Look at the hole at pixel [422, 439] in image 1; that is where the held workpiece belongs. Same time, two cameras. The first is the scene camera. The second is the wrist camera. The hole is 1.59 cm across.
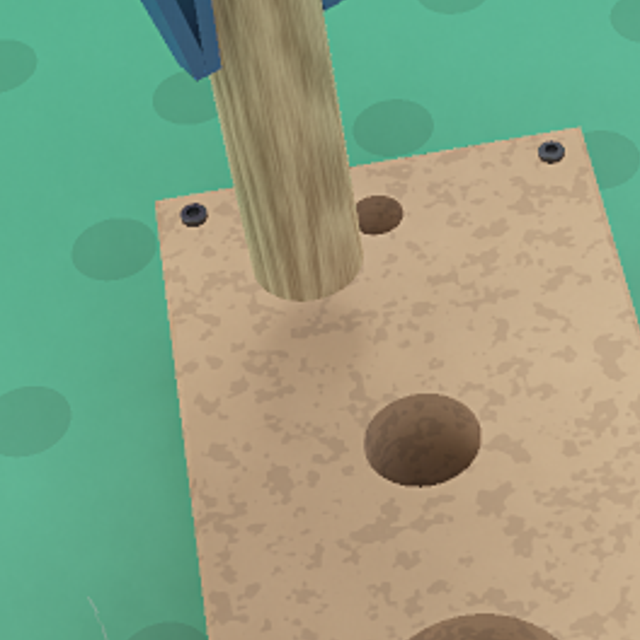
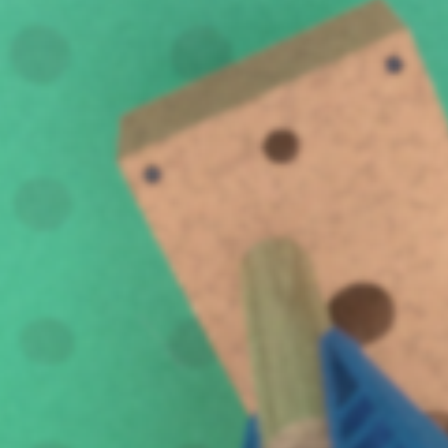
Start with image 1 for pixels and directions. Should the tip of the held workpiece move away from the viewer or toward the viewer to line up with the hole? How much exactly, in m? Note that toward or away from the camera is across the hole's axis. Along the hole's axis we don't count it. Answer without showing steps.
toward, 0.0236 m
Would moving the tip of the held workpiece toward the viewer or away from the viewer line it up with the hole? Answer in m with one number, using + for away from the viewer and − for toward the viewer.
-0.0236
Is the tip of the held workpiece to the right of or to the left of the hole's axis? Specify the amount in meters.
left, 0.0111 m
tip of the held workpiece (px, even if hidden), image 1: [309, 268]
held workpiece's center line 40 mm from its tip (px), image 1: [268, 58]
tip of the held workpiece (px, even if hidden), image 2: [275, 268]
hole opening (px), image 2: [360, 314]
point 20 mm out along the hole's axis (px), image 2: [375, 359]
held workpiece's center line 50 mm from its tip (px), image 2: [302, 396]
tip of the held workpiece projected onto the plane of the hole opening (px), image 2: [270, 244]
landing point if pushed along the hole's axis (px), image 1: [320, 323]
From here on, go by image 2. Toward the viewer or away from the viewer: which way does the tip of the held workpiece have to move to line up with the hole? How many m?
away, 0.0219 m
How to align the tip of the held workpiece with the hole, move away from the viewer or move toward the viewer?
away
